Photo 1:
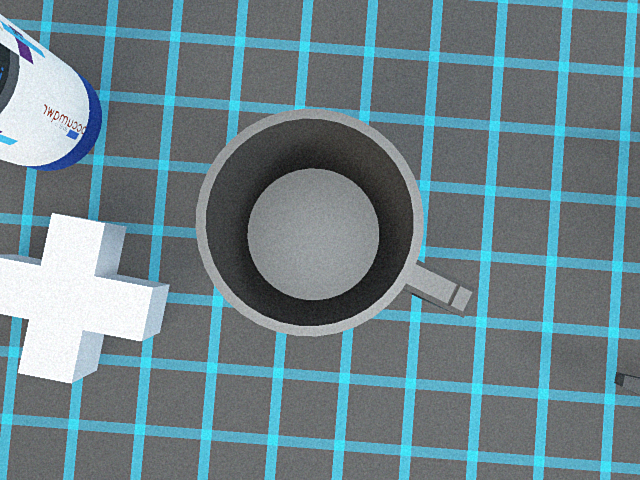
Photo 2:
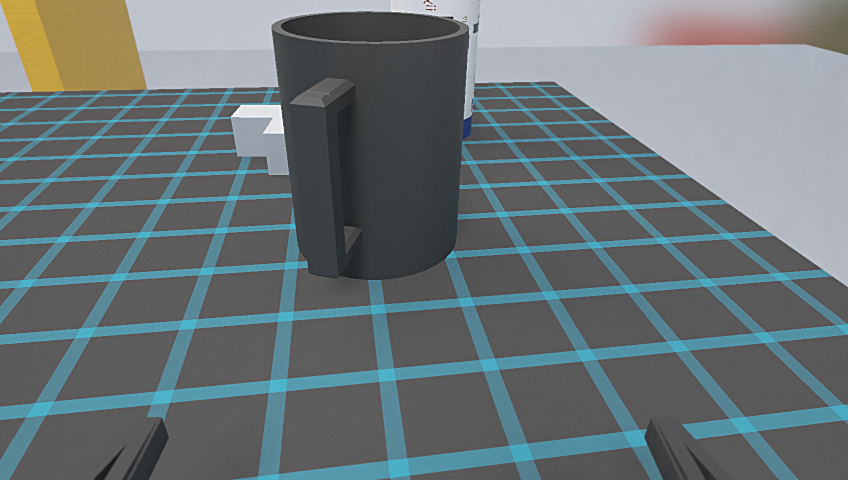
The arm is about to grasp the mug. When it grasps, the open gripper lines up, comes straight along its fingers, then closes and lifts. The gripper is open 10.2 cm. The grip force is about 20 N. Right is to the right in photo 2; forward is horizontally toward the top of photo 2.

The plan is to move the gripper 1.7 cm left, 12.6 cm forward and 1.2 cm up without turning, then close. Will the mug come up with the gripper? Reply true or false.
true

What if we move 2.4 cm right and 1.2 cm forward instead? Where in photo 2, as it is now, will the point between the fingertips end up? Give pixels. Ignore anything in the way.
(515, 385)

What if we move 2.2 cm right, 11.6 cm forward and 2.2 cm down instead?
(467, 237)
